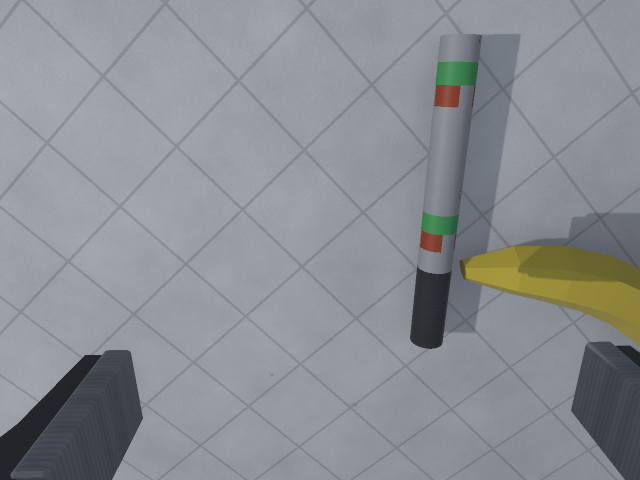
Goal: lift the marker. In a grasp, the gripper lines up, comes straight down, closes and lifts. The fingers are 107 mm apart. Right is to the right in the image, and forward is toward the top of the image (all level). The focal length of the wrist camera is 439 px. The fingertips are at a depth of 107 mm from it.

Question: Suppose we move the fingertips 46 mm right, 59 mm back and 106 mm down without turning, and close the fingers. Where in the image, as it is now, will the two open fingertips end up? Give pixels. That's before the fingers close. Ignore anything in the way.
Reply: [321, 346] and [527, 342]

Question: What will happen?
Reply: It's held firmly, and lifts cleanly.
